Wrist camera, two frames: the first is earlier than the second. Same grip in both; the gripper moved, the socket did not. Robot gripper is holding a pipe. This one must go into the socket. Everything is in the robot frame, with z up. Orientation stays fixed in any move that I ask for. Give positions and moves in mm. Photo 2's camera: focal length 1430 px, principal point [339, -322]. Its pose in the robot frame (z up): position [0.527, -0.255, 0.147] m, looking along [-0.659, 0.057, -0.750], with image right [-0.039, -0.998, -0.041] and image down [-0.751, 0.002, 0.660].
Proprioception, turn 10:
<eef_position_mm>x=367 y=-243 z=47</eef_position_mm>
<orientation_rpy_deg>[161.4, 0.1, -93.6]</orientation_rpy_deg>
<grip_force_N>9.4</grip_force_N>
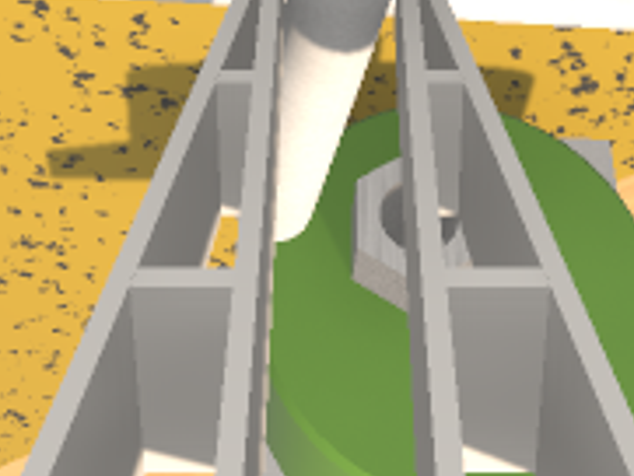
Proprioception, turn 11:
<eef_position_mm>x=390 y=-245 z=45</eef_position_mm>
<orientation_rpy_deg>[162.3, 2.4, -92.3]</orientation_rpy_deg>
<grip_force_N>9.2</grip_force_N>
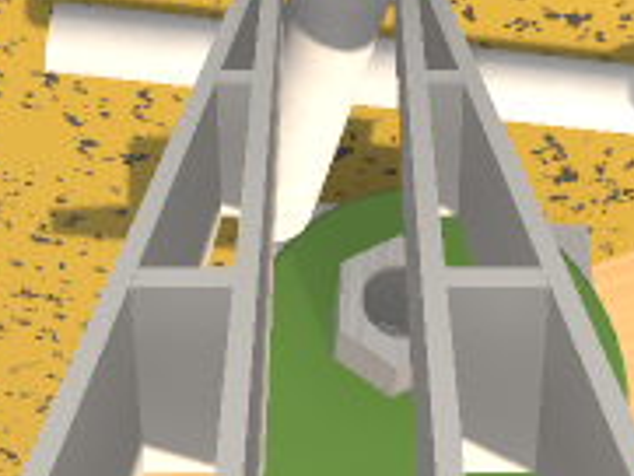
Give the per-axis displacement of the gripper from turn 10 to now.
x=23 y=-2 z=-2
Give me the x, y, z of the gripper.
x=390 y=-245 z=45
